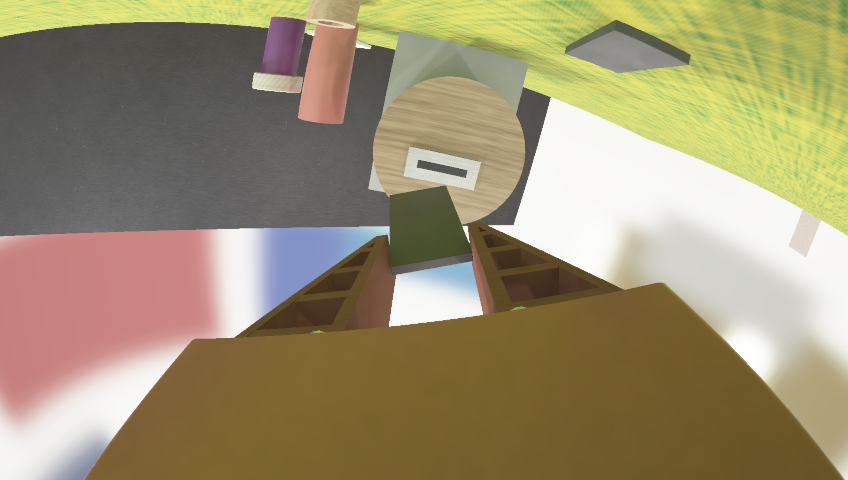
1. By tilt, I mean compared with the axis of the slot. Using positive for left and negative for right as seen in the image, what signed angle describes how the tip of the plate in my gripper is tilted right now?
4°
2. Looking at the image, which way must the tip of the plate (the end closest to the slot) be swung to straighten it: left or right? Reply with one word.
right
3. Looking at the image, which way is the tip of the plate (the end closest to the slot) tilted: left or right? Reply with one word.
left
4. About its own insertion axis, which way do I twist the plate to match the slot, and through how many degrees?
Clockwise, through 21 degrees.
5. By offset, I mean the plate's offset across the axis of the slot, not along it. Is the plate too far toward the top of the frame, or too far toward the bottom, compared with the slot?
Too far toward the bottom
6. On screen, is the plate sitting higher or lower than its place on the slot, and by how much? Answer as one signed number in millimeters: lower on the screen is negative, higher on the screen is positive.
-5 mm
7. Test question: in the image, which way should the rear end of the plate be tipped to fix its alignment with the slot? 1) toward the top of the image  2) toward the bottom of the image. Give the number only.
1
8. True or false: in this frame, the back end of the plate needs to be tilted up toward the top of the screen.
True
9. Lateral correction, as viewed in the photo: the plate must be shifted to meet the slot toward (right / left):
Right
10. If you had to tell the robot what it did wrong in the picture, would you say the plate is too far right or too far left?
I'd say it's too far left.
